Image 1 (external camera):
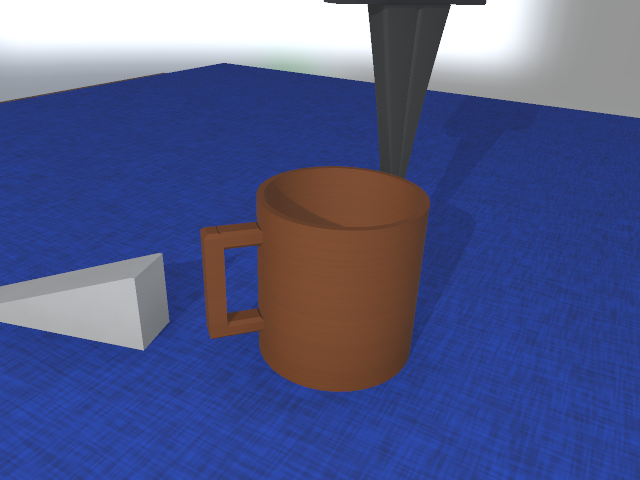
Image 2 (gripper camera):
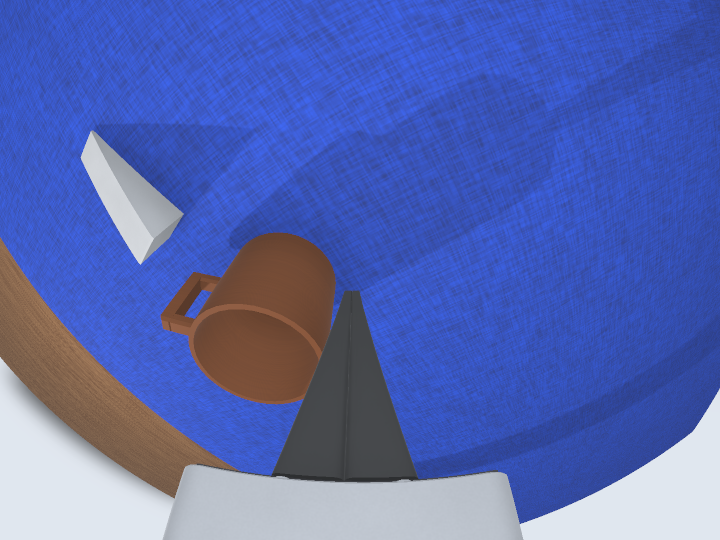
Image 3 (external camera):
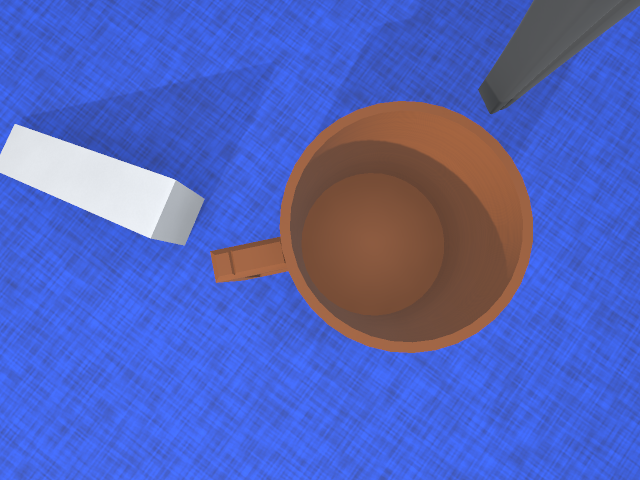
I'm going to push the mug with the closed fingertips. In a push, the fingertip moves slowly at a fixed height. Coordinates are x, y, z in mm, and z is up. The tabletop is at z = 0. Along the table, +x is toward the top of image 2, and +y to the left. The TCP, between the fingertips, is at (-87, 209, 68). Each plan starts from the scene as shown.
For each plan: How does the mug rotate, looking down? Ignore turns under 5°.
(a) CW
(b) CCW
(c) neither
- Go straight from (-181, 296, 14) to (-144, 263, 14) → b
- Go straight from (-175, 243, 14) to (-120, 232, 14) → b
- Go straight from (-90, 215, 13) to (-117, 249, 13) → a
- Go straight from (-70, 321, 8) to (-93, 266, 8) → a
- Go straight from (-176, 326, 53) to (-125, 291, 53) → a
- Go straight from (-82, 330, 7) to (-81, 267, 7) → a
